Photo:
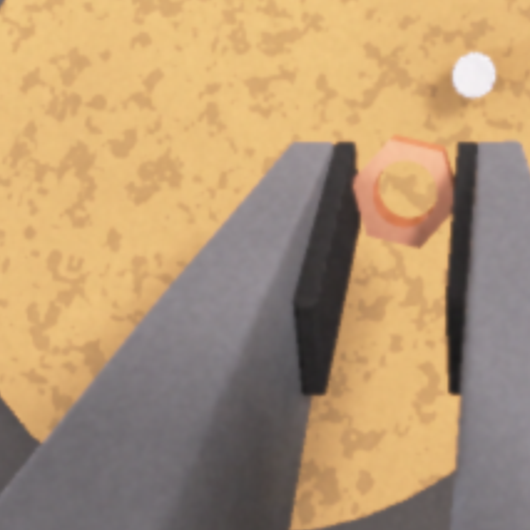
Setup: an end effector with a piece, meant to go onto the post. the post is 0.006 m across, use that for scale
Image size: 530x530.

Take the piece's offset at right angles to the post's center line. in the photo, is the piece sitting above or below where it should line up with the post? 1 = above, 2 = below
2
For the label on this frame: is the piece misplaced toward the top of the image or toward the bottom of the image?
Bottom
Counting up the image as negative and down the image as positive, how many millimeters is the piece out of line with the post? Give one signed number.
+10 mm
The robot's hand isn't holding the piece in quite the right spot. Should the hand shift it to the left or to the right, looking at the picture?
It should shift it to the right.
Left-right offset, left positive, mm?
6 mm
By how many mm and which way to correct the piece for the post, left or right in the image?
6 mm right
